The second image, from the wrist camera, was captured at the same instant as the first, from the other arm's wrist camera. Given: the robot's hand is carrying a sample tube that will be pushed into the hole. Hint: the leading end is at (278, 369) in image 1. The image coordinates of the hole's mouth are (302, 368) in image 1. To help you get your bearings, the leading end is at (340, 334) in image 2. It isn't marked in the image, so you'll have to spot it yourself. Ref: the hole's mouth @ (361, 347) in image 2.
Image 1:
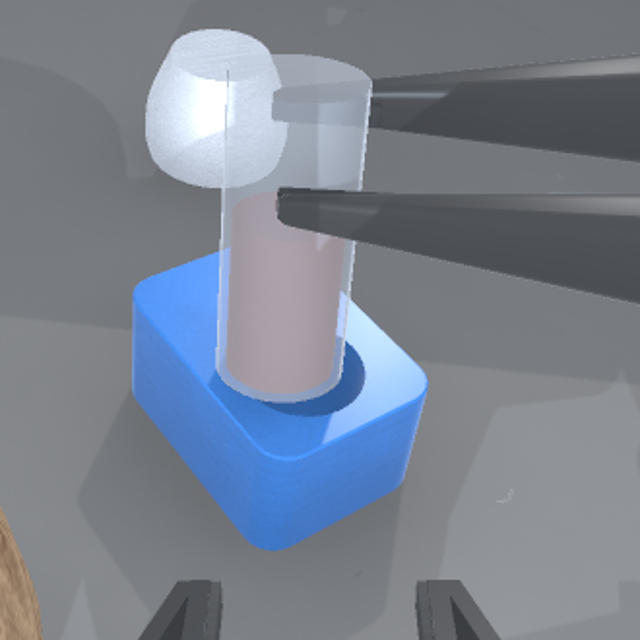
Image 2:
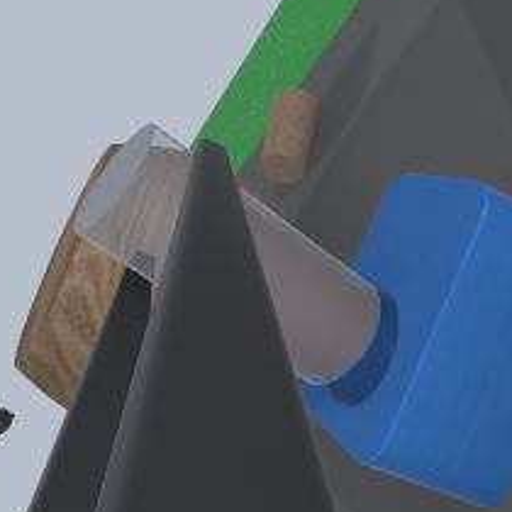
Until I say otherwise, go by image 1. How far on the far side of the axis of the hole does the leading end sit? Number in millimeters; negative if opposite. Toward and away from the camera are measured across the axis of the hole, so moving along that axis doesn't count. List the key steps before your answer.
Image 1: leading end at (278, 369), hole at (302, 368)
Image 2: leading end at (340, 334), hole at (361, 347)
Let g be the gap along the axis, d the offset away from image 1's camera, and s the offset to the right in image 1
s ≈ -4.8 mm
In image 1 it looks -0.9 mm out along the axis: 0.7 g + 0.71 d + 0.01 s = -0.9
In image 2 it looks 5.2 mm out along the axis: 0.87 g - 0.36 d - 0.33 s = 5.2
Solving: g = 2.6 mm, d = -3.8 mm
Final answer: -3.8
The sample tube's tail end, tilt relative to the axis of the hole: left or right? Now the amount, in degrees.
3 degrees left
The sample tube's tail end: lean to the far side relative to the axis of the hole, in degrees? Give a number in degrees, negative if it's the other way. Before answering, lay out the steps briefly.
If it were straight, the sample tube would be seen about 44° from end-on
It's seen about 56° from end-on
Its tail end leans 56 - 44 = 12° to the far side, so its leading end points to the near side
Final answer: 12
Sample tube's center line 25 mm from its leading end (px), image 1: (286, 261)
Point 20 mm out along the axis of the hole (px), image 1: (313, 298)
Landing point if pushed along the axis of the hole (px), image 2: (350, 338)
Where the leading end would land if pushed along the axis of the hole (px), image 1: (277, 378)
